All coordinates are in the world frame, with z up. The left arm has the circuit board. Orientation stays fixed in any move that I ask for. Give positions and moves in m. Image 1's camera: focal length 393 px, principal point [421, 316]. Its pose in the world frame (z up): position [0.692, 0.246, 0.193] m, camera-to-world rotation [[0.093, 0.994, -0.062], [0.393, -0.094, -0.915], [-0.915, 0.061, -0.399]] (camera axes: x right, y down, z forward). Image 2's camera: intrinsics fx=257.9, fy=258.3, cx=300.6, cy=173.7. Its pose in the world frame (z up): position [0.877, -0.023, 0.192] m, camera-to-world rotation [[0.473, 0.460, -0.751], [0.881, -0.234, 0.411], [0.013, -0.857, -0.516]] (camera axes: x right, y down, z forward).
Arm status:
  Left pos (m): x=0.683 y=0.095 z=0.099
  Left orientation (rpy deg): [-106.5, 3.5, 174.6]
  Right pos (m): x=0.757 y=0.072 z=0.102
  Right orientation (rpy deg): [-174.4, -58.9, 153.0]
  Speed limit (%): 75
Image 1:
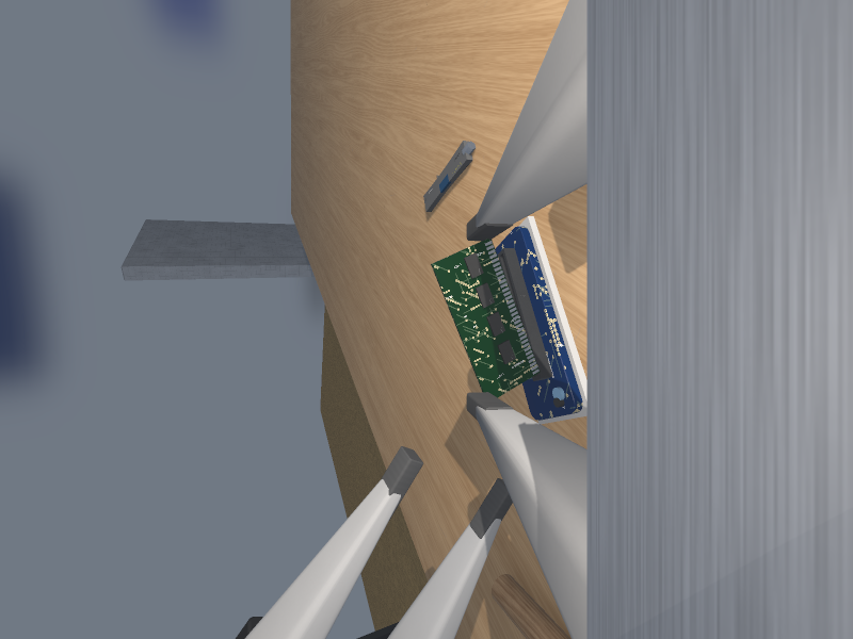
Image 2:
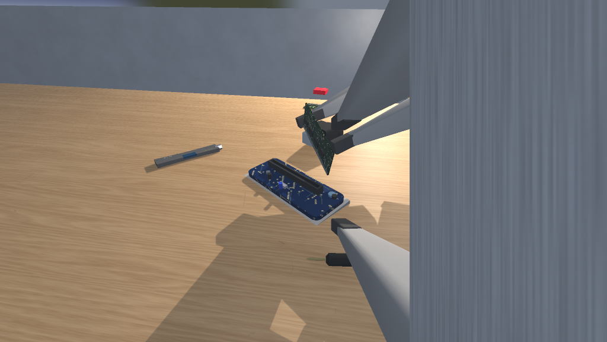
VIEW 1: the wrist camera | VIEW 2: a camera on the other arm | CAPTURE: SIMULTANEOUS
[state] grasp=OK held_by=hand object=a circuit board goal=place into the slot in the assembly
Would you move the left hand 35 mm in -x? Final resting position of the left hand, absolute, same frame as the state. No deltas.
x=0.648 y=0.095 z=0.099
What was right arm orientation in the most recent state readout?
[-174.4, -58.9, 153.0]
